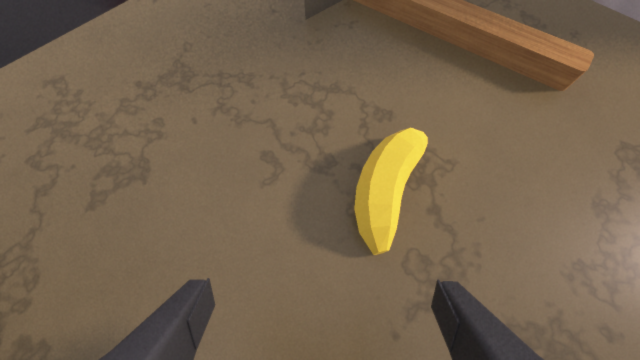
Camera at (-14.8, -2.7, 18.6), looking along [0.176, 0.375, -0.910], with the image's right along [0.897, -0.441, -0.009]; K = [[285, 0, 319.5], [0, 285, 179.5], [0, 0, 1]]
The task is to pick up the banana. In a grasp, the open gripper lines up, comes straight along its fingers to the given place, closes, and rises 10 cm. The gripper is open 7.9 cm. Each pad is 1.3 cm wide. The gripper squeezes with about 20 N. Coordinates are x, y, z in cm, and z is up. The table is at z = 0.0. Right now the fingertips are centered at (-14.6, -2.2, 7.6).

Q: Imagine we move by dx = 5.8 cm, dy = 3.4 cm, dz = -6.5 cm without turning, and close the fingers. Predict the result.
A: It's held firmly, and lifts cleanly.

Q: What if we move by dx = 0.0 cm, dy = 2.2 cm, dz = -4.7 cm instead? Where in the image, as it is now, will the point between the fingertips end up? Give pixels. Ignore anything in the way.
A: (304, 258)

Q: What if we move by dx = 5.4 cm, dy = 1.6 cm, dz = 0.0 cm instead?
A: (423, 192)

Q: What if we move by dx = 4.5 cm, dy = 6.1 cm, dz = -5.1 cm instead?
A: (344, 169)

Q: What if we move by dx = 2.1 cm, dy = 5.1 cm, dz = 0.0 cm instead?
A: (314, 157)
